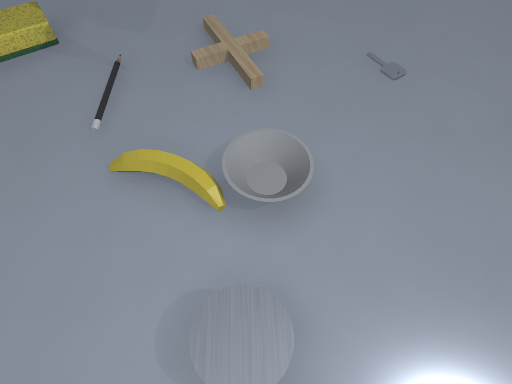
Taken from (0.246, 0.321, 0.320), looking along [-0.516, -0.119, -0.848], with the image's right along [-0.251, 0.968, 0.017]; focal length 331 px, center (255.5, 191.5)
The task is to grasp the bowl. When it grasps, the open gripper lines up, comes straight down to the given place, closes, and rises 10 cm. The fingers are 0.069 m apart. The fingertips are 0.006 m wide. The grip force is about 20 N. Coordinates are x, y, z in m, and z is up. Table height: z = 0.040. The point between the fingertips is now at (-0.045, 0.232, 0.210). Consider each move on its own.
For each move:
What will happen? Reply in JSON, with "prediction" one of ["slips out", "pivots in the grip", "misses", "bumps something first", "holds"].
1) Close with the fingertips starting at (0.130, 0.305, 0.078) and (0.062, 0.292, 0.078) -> {"prediction": "misses"}
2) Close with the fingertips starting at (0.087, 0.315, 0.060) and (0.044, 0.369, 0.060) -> {"prediction": "bumps something first"}
